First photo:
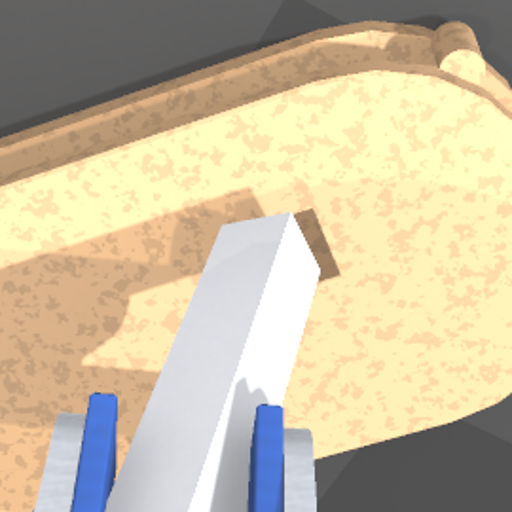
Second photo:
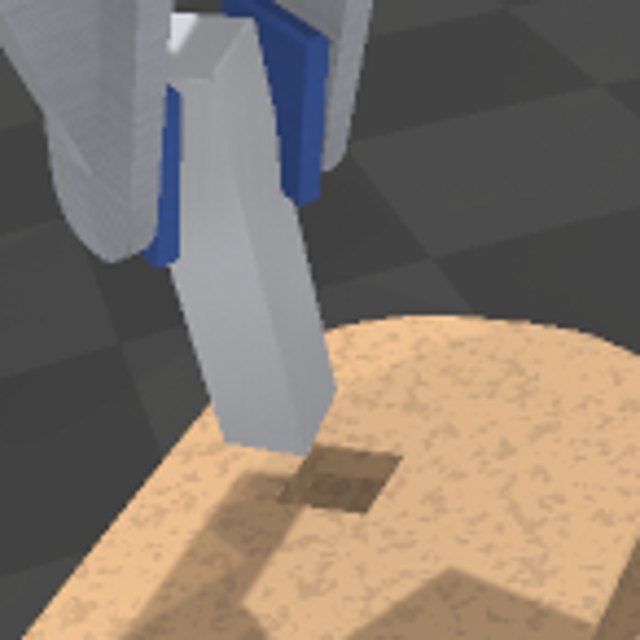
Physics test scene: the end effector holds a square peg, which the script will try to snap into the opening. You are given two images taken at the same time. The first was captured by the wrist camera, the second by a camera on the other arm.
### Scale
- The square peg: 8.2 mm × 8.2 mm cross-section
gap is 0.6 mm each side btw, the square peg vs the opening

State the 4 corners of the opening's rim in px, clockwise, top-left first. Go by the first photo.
[233, 233], [312, 209], [340, 276], [263, 299]

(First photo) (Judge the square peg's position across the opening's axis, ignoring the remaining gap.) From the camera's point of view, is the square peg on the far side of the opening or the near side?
The near side

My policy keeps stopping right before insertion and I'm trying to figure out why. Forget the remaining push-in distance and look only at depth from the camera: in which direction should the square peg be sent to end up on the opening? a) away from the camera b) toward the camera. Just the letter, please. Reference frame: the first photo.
a

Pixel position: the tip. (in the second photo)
[281, 418]

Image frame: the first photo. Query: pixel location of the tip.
[272, 246]

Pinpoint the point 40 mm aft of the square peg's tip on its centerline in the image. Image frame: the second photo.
[190, 73]

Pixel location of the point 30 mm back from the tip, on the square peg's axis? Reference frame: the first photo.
[191, 474]

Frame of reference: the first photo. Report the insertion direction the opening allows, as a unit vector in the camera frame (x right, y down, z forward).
[0.02, -0.44, 0.90]

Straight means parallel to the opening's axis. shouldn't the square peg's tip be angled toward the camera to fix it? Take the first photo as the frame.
no

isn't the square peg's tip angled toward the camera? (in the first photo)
yes

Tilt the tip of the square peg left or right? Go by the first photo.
Left

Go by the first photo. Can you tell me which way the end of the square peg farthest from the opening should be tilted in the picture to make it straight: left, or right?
Right

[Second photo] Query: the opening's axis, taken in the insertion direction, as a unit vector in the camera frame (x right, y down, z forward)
[0.05, 0.77, 0.63]

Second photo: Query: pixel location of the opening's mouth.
[338, 477]

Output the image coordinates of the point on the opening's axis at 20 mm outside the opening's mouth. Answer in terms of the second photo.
[306, 290]

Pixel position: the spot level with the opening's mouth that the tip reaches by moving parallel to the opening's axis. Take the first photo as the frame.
[273, 218]

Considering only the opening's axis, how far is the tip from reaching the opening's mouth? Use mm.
5.8 mm

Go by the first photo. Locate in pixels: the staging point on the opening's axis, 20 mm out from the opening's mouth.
[283, 365]

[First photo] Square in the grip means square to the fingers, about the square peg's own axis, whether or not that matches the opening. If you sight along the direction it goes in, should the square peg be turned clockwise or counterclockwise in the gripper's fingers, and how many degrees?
Clockwise, 29.5 degrees

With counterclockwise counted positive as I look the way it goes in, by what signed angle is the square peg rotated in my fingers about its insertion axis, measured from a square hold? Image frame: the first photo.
29.5°

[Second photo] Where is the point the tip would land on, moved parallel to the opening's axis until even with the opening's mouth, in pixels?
[291, 470]

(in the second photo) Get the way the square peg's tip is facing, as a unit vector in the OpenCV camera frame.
[0.03, 0.58, 0.81]

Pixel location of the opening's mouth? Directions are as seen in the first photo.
[287, 255]

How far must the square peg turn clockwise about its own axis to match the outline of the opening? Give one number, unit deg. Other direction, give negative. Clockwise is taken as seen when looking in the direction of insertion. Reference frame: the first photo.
1.5
